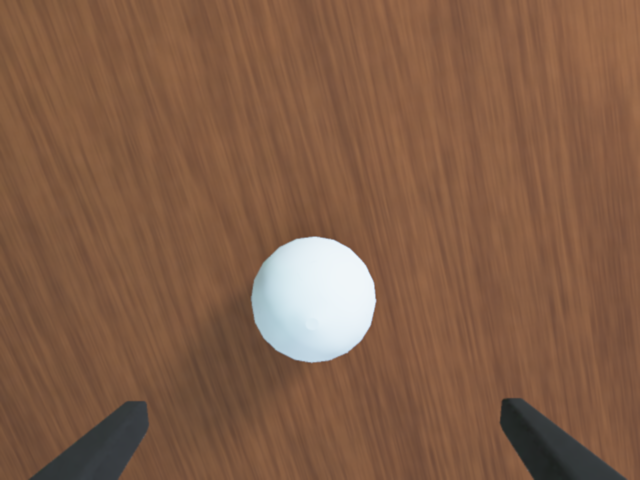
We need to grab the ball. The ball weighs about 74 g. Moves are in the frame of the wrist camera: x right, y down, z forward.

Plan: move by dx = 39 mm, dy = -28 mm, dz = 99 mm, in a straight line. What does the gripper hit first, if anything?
The ball

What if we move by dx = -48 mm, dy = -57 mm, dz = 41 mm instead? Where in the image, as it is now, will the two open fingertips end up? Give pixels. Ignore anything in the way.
[67, 220] and [329, 217]

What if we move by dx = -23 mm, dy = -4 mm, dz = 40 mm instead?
[130, 361] and [394, 359]

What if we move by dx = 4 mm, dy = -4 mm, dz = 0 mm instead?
[159, 401] and [513, 399]

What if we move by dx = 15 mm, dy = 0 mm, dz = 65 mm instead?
[242, 352] and [470, 350]
